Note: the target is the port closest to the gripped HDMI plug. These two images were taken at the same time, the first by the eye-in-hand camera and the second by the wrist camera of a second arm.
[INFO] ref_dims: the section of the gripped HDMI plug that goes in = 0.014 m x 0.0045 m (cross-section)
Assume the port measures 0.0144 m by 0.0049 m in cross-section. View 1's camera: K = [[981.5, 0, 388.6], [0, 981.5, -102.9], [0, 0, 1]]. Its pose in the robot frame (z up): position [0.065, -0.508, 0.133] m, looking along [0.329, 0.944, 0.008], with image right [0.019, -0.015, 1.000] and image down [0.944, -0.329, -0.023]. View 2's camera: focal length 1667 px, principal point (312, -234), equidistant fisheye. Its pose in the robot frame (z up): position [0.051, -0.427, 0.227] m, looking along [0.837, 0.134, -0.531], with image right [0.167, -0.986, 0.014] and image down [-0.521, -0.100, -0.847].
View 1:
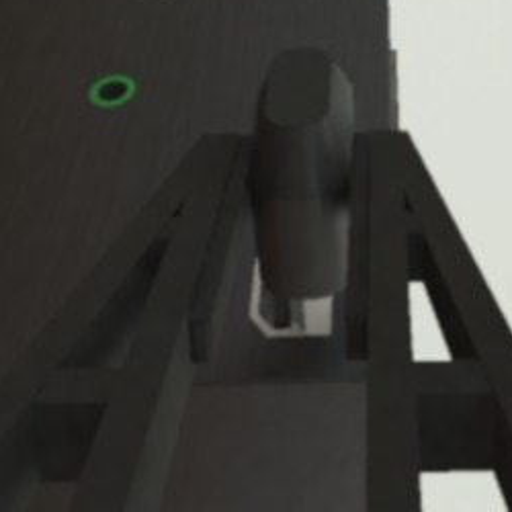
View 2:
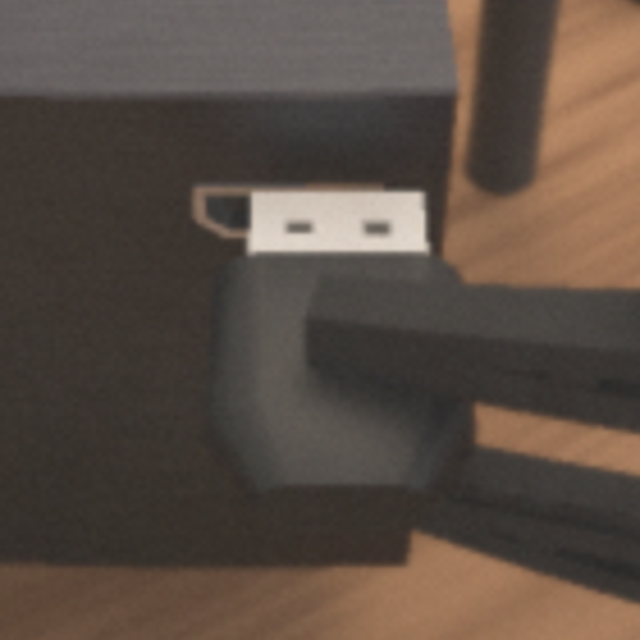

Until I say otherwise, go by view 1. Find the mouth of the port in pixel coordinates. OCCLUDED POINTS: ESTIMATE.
(281, 277)
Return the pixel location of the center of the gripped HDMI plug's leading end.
(313, 283)
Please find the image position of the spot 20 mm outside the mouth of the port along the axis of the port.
(268, 157)
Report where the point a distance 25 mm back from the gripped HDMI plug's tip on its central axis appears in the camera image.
(301, 120)
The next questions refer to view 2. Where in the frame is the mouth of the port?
(288, 212)
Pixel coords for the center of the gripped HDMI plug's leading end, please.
(336, 208)
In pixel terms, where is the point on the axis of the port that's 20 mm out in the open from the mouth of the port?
(292, 398)
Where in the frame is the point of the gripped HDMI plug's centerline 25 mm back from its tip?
(341, 455)
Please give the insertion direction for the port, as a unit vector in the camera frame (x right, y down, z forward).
[-0.03, -0.53, 0.85]
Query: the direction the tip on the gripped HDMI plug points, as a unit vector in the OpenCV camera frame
[0.00, -0.53, 0.85]
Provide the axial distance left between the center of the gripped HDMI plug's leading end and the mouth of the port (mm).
4 mm
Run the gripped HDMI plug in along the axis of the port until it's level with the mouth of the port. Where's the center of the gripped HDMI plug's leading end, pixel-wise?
(334, 177)
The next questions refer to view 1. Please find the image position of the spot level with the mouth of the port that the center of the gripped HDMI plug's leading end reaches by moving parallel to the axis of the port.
(315, 303)
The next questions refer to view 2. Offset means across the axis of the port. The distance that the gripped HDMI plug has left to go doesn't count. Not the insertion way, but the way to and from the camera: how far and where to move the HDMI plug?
4 mm farther from the camera
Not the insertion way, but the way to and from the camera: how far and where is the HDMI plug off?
4 mm too close to the camera
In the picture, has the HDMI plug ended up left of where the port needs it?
No
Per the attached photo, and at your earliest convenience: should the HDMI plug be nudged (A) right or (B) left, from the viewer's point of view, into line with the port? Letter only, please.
B
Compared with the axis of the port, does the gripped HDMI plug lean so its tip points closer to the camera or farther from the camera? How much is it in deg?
0 degrees
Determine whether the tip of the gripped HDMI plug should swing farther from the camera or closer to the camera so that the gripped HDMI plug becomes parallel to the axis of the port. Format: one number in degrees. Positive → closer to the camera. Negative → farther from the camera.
0
